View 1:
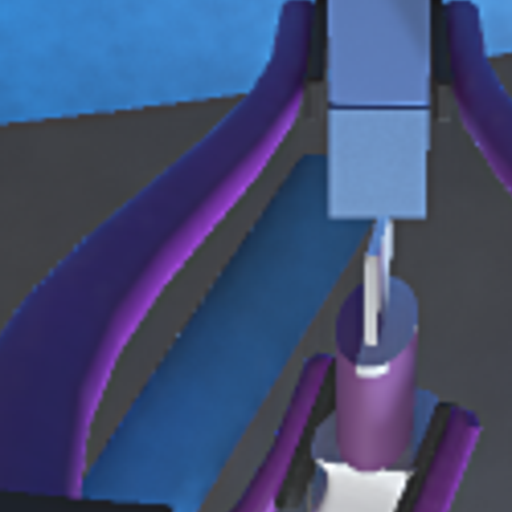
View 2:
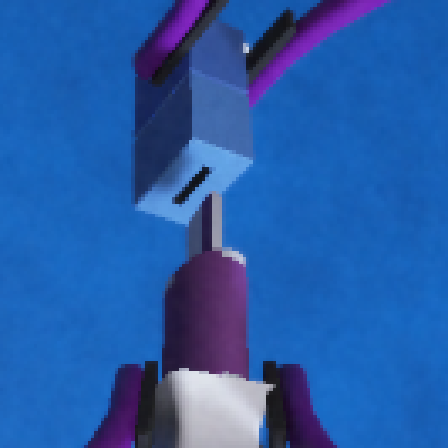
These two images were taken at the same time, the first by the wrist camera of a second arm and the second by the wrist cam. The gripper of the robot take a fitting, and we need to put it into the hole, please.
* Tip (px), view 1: (378,235)
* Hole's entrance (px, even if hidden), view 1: (377,179)
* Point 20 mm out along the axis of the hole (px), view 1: (376,289)
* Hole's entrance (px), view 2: (191,186)
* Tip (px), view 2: (204,206)
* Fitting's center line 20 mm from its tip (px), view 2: (204,301)
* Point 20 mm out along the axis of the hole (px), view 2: (194,273)
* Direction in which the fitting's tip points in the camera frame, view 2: [0.02, -0.80, 0.60]
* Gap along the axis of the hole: 7.5 mm
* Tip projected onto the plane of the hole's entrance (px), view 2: (203,174)
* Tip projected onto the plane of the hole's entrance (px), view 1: (378,192)

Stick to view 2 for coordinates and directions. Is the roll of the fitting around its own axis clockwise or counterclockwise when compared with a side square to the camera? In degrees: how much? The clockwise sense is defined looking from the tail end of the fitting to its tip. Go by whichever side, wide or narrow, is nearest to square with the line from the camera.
Clockwise, 22 deg

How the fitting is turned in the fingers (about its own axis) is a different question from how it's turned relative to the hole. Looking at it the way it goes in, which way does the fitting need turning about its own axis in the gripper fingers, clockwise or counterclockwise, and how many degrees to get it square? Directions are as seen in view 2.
23° counterclockwise

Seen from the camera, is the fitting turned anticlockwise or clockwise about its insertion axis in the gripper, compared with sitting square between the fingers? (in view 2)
Clockwise

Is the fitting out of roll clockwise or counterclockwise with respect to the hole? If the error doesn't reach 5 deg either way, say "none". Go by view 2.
Counterclockwise

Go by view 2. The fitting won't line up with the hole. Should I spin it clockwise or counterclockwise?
Spin it 9° clockwise.

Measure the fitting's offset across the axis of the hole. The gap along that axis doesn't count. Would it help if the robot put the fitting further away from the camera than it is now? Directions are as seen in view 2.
Yes

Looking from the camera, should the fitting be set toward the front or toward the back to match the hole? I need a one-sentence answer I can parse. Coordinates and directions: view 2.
It should be set toward the back.

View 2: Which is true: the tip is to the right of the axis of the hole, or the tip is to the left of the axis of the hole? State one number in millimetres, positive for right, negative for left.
2.2

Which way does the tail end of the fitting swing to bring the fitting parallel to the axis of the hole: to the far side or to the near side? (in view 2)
Near side

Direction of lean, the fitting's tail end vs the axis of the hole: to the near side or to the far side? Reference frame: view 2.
Far side
